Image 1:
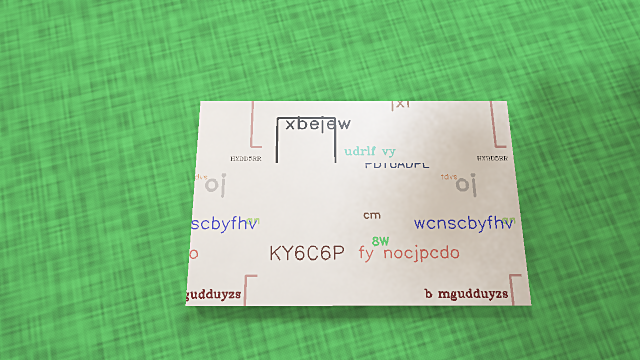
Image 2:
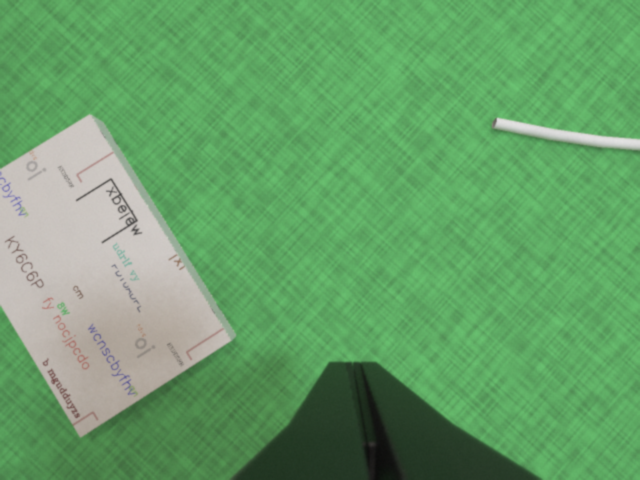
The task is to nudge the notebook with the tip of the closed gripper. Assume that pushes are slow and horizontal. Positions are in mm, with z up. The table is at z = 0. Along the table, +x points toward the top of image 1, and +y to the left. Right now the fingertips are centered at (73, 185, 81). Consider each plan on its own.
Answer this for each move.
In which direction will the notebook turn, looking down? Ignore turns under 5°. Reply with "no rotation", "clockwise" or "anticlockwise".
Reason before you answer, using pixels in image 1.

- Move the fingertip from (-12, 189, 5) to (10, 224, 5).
Center of mass: (355, 199)
Path: (554, 192) to (466, 141)
Looking along the push, its line passes 48 mm right of the center of mass.
Pushing on the right turns it counterclockwise.
Answer: anticlockwise

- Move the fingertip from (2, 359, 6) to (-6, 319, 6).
Center of mass: (355, 199)
Path: (150, 158) to (244, 177)
The line of the push goes through the center of mass.
That leaves almost no lever to turn it.
Answer: no rotation

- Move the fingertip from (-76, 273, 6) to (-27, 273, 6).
Center of mass: (355, 199)
Path: (358, 355) to (355, 227)
The line of the push goes through the center of mass.
That leaves almost no lever to turn it.
Answer: no rotation

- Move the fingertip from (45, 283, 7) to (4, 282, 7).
Center of mass: (355, 199)
Path: (330, 65) to (331, 153)
Looking along the push, its line passes 10 mm right of the center of mass.
Pushing on the right turns it counterclockwise.
Answer: anticlockwise

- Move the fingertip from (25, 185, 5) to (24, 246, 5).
Center of mass: (355, 199)
Path: (552, 110) to (413, 110)
Looking along the push, its line passes 40 mm right of the center of mass.
Pushing on the right turns it counterclockwise.
Answer: anticlockwise
